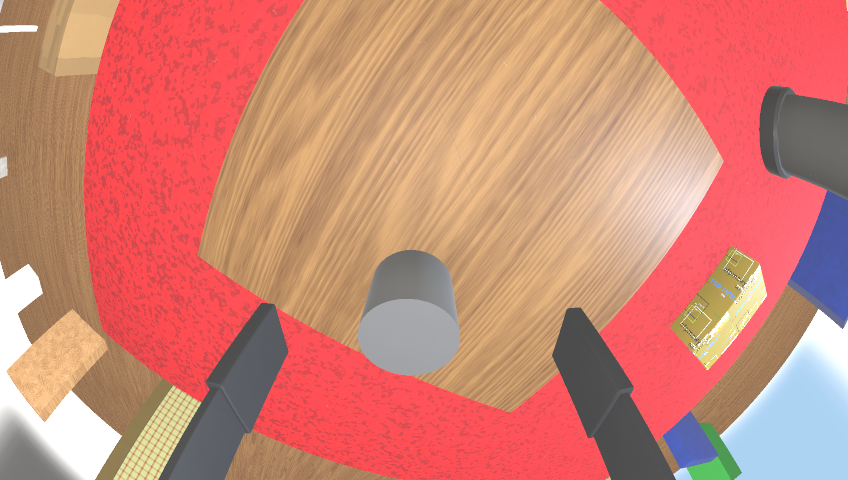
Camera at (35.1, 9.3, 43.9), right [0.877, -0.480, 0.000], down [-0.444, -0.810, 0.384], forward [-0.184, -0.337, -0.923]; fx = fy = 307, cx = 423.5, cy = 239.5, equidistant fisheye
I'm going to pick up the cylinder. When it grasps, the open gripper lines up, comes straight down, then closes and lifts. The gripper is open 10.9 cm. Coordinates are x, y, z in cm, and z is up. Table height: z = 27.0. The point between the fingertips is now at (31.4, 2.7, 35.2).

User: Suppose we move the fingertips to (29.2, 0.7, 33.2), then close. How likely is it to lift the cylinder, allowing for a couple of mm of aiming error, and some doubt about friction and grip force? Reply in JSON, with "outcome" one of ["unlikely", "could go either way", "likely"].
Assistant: {"outcome": "unlikely"}
